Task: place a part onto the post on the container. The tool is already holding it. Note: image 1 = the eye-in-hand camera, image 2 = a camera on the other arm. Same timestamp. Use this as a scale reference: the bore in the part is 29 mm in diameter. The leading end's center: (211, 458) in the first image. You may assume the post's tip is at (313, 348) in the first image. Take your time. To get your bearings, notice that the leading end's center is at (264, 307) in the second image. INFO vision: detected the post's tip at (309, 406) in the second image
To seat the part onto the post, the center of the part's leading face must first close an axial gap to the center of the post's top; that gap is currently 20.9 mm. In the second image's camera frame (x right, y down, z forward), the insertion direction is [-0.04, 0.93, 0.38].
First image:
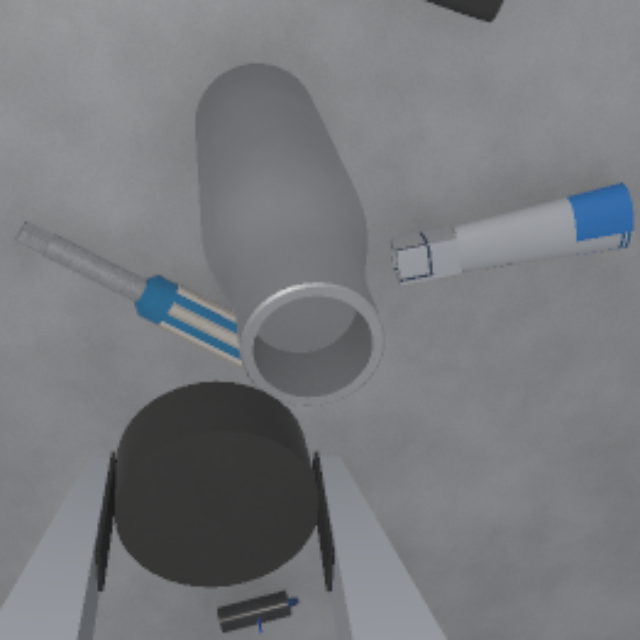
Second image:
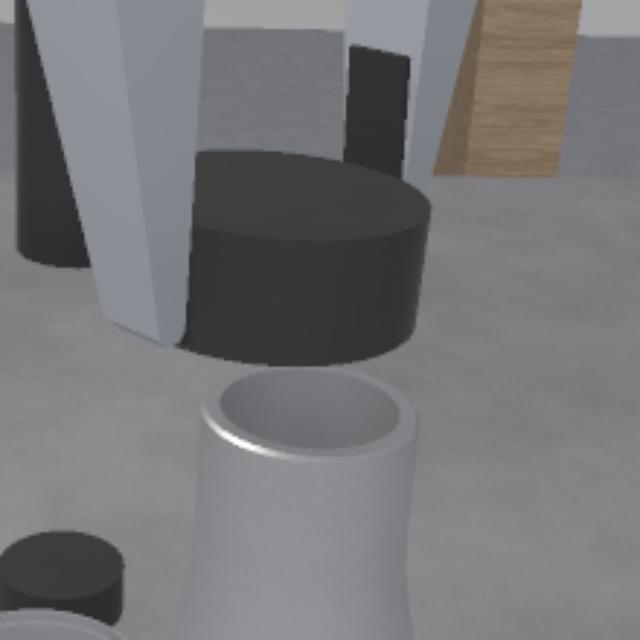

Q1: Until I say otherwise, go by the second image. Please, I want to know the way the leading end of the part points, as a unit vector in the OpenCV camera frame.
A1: [-0.07, 0.93, 0.35]
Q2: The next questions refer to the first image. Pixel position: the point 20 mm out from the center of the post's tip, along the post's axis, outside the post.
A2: (329, 413)
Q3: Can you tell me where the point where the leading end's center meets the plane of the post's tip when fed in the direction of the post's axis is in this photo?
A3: (208, 386)
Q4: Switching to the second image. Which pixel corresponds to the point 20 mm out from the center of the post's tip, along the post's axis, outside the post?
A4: (322, 254)
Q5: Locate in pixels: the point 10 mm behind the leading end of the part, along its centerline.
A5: (273, 217)
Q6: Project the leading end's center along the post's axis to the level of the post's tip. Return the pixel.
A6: (253, 482)
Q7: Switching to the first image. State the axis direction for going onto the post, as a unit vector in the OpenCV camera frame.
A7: [-0.04, -0.45, 0.89]
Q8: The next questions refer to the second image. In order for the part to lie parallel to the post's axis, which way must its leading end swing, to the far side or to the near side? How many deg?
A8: 2° to the far side
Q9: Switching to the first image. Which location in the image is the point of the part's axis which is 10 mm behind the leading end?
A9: (216, 500)
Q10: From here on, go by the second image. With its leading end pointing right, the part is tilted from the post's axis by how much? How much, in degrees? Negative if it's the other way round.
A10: -2
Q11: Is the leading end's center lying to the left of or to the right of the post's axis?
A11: Left
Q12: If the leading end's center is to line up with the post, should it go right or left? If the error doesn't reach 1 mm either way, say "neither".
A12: Right
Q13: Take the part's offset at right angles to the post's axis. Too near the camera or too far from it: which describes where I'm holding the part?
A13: Too near the camera.
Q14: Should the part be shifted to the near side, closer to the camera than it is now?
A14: No
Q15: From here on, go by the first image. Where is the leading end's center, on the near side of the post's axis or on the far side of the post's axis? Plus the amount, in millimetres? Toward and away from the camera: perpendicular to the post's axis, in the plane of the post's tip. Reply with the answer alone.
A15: 5 mm to the far side
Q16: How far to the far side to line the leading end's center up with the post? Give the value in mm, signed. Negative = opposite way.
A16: -5
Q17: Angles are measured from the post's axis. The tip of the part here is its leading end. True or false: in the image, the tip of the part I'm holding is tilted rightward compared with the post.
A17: False
